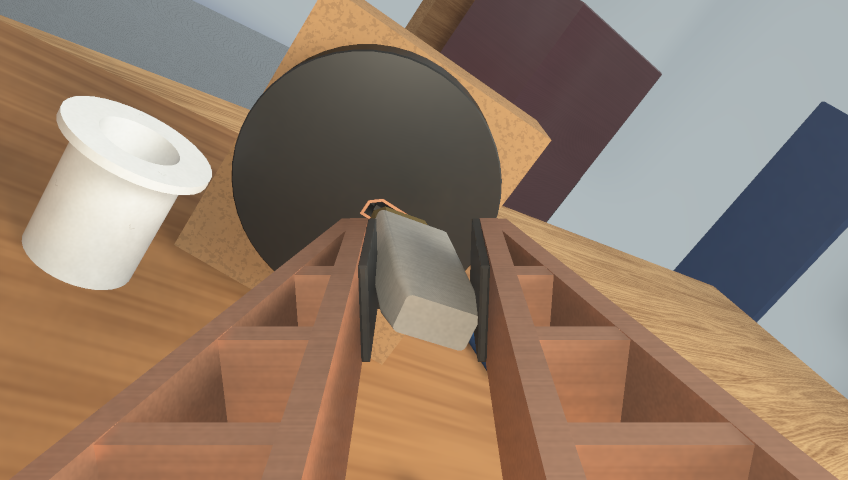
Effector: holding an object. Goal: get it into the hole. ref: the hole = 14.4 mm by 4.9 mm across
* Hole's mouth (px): x=394, y=220
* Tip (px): x=401, y=222
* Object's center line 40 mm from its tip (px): x=430, y=307
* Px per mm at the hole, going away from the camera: 3.9
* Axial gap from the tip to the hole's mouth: 11.8 mm
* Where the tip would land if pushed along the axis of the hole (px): x=402, y=205
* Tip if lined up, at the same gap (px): x=392, y=237
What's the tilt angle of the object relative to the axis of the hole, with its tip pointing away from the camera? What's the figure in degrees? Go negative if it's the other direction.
-1
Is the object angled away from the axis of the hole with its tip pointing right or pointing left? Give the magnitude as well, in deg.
Left, 9 deg
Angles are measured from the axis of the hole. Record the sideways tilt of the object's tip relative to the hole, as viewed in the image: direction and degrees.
Left, 9°
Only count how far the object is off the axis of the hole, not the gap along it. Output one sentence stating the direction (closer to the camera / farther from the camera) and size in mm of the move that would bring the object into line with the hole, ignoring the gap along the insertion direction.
Move it 4.0 mm farther from the camera.
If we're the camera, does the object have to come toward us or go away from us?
away from us
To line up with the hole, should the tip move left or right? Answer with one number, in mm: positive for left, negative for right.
+1.7
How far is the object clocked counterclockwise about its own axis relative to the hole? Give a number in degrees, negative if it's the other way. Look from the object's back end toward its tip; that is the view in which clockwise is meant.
+10
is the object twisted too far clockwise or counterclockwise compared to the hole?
counterclockwise
